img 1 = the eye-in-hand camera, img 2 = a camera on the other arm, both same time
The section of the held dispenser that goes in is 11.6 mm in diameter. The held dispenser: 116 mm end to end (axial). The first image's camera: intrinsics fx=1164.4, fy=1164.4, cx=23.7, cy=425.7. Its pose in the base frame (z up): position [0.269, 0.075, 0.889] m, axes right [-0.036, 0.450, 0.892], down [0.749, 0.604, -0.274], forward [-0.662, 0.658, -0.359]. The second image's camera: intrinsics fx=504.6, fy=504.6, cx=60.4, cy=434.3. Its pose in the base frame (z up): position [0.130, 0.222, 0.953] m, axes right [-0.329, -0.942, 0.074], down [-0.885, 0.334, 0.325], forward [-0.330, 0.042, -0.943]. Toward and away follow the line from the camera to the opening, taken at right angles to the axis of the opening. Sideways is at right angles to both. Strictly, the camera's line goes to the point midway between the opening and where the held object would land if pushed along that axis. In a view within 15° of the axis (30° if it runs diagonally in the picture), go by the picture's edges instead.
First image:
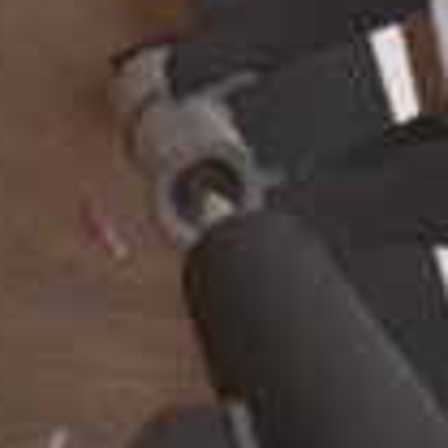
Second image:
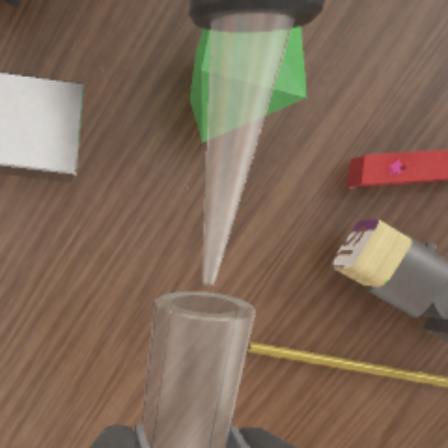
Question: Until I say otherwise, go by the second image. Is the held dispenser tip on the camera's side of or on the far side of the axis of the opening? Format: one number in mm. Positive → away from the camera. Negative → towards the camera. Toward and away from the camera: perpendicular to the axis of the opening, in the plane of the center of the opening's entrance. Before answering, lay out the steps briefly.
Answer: The second image: tip at (208, 283), opening at (204, 303)
The first image: tip at (211, 199), opening at (208, 193)
Let g be the gap along the axis, d the offset away from the second image's camera, and s the offset to the right in the second image
s ≈ 0.0 mm
In the second image it looks 3.6 mm out along the axis: 0.97 g + 0.25 d = 3.6
In the first image it looks 0.0 mm across the axis (right is positive): -0.9 d + 0.44 s = 0.0
Solving: g = 3.7 mm, d = 0.0 mm
Answer: 0.0
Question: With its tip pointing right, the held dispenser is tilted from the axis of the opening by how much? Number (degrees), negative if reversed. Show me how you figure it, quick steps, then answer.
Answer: Tip at (208, 283)
30 mm back along its center line: (240, 87)
If it were straight, that would be at (240, 87)
The difference has a component of 0.0 px right
At about 6.71 px/mm, that's 0.0 / 6.71 = 0.0 mm
Its tail end leans asin(0.0 / 30) = 0° that way
Answer: 0
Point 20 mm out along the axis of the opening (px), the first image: (225, 228)
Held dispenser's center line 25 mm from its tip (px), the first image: (234, 245)
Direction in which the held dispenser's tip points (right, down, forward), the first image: [0.01, -0.44, 0.90]
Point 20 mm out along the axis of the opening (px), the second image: (224, 186)
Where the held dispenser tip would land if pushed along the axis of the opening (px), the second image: (204, 303)
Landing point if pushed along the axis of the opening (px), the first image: (208, 193)
